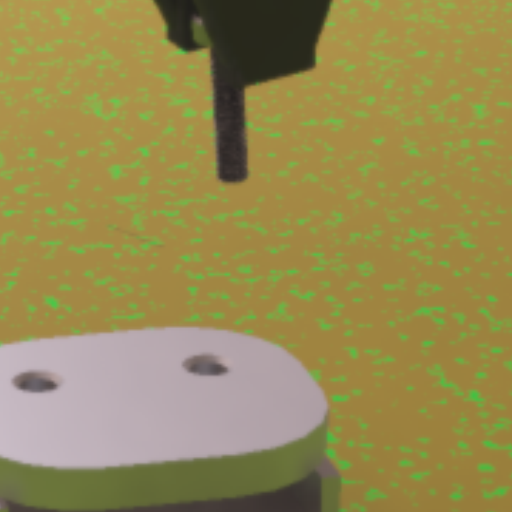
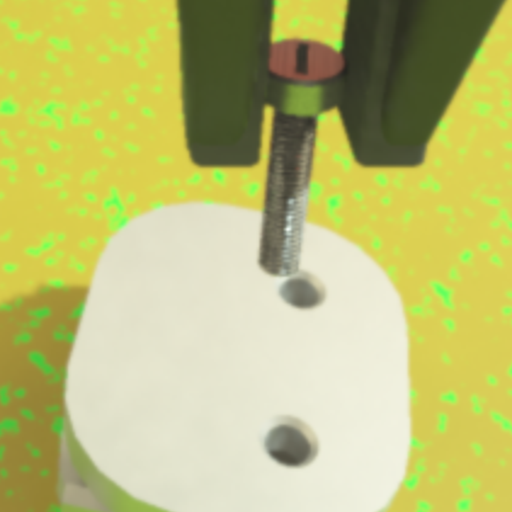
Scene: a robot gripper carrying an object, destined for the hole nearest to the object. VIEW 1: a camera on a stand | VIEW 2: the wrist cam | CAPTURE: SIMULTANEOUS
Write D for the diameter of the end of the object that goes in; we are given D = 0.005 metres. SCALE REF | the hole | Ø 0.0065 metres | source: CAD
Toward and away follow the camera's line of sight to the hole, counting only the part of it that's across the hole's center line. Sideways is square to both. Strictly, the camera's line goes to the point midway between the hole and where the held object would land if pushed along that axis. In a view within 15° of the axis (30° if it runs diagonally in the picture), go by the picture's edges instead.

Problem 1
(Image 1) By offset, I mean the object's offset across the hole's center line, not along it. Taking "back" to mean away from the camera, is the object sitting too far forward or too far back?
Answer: too far forward
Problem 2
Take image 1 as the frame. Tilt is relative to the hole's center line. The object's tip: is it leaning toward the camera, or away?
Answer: away
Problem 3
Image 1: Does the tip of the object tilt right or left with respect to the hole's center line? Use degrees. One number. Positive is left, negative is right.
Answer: -3
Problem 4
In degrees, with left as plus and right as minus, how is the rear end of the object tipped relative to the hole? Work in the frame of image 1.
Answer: +3°
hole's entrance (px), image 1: x=208, y=364
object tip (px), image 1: x=232, y=177
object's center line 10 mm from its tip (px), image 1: x=229, y=119
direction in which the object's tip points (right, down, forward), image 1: [0.16, 0.88, 0.45]
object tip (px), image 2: x=278, y=264
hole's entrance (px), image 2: x=288, y=441
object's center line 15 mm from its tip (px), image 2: x=290, y=160
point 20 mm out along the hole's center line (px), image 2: x=318, y=351
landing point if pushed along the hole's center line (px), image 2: x=231, y=436
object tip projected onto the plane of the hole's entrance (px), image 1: x=230, y=383
